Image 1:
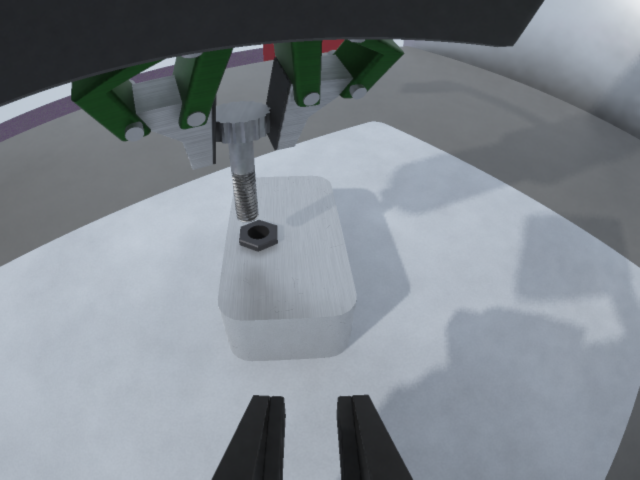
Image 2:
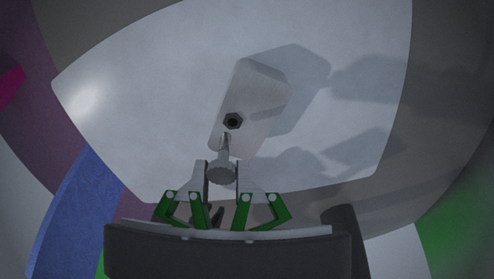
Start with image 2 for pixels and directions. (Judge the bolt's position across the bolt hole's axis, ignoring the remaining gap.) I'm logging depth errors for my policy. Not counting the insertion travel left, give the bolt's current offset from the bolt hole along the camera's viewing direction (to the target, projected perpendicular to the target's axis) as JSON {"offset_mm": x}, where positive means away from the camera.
{"offset_mm": 4.3}
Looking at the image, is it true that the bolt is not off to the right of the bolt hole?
Yes
